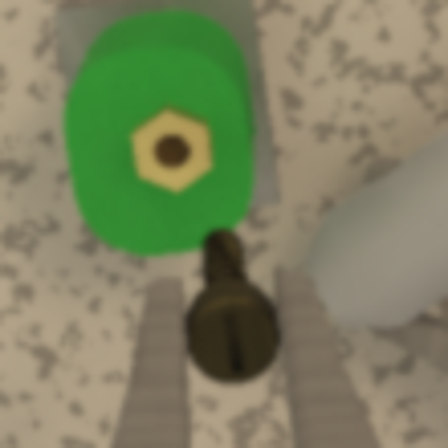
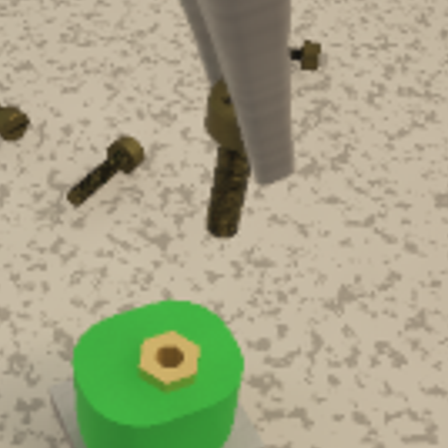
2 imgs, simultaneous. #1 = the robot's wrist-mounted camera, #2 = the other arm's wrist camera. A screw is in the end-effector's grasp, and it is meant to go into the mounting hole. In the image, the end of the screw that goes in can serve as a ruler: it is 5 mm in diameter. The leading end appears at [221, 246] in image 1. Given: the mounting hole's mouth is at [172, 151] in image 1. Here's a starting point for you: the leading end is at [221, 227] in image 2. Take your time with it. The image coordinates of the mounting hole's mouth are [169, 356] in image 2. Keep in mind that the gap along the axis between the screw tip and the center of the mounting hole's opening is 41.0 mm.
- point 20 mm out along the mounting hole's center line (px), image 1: [161, 205]
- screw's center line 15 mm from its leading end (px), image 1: [228, 301]
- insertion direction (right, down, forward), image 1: [0.02, -0.20, 0.98]
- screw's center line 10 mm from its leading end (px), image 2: [230, 179]
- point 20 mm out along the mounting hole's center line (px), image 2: [174, 284]
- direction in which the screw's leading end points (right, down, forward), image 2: [-0.02, 0.54, 0.84]
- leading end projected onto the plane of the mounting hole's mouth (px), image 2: [202, 389]
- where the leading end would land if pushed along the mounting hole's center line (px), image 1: [232, 128]
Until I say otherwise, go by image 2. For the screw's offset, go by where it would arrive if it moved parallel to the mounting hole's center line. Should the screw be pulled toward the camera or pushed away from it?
pushed
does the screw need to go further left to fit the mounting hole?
yes
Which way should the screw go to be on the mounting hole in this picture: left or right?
left
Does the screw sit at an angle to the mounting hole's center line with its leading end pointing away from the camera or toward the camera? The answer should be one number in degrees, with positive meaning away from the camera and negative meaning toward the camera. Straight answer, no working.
4
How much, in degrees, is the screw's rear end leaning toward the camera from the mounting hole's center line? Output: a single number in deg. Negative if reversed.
4
